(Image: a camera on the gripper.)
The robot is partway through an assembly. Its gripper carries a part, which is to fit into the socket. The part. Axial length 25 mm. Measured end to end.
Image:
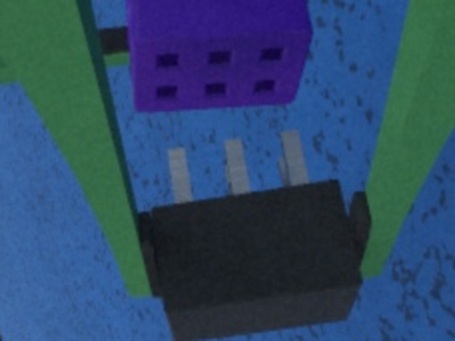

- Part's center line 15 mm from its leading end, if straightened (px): (245, 248)
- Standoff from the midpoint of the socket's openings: 16.2 mm
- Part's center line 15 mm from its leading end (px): (249, 251)

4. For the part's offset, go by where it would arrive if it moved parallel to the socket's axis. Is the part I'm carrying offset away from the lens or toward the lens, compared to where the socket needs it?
It's offset toward the lens.

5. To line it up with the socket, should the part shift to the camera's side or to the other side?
the other side
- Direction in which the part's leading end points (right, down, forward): [-0.11, -0.91, 0.40]

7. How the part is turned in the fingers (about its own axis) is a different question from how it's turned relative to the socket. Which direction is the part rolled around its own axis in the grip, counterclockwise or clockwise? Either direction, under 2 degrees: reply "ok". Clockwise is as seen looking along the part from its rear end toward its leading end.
ok
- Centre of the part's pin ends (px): (232, 156)
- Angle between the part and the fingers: 96 degrees
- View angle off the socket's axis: 54 degrees
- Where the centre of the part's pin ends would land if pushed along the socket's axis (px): (220, 67)

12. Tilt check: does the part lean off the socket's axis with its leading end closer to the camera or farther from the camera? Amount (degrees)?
4 degrees closer

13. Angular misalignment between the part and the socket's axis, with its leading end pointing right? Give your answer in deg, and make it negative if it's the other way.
-2

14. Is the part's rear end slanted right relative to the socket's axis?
Yes

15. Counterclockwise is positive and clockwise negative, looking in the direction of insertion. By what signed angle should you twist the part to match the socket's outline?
-7°
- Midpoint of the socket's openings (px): (219, 75)
